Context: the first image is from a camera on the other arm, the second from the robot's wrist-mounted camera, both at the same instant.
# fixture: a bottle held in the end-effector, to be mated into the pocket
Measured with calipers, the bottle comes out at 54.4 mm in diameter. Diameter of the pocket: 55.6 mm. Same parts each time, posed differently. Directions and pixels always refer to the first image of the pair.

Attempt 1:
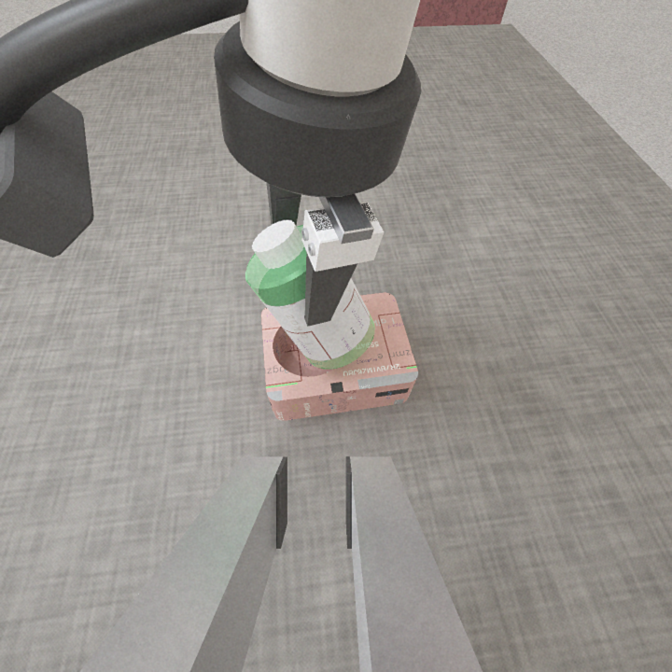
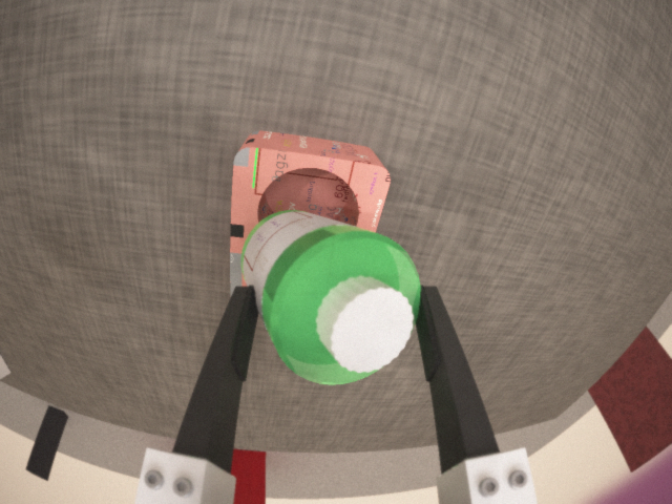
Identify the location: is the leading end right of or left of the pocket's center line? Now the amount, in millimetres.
Right, 22.3 mm
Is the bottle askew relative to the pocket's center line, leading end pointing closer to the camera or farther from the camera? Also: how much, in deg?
Closer, 11°
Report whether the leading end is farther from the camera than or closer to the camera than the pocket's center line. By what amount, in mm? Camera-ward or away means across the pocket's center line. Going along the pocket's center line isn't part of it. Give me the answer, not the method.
Closer, 4.5 mm

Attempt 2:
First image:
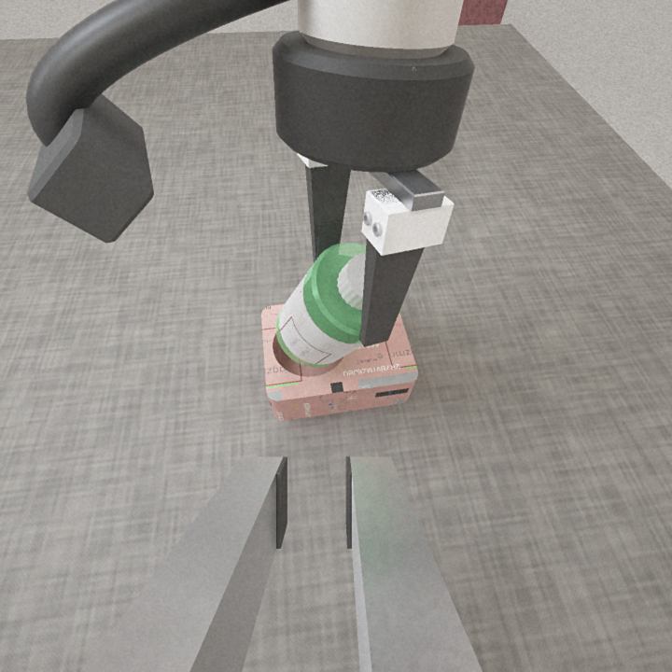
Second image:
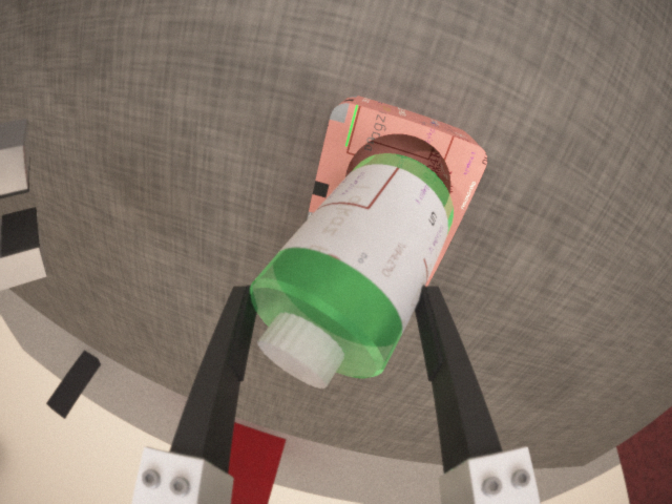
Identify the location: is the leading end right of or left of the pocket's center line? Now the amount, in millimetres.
Right, 2.3 mm
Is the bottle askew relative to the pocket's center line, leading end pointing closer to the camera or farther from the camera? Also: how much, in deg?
Farther, 17°
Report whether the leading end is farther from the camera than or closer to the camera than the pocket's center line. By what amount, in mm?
Farther, 2.0 mm
